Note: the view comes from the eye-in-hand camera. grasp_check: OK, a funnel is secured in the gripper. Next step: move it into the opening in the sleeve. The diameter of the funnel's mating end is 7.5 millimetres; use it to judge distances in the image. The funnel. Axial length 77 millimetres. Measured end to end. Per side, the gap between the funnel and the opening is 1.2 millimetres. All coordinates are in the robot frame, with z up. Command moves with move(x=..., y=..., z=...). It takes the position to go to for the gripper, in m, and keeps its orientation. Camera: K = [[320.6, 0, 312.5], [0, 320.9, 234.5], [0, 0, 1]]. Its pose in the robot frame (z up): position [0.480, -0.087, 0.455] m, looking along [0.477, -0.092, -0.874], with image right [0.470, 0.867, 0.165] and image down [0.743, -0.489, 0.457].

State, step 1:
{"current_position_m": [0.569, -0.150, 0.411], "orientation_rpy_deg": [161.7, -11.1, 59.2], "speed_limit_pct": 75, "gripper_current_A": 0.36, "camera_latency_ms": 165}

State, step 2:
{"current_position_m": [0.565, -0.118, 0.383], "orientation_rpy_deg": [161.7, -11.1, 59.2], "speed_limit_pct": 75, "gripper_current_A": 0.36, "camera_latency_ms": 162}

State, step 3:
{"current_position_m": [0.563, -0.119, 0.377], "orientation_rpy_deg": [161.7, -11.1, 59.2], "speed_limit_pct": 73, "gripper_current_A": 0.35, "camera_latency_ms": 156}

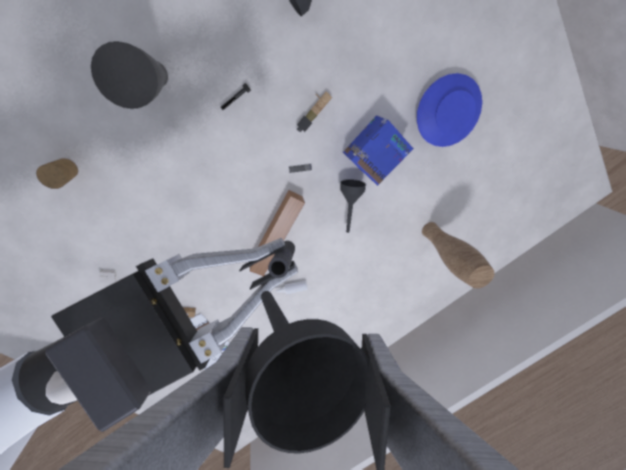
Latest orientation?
[161.7, -11.1, 59.2]
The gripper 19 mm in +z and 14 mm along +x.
move(x=0.577, y=-0.119, z=0.396)
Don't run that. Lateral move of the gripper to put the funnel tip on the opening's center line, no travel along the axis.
move(x=0.562, y=-0.118, z=0.376)
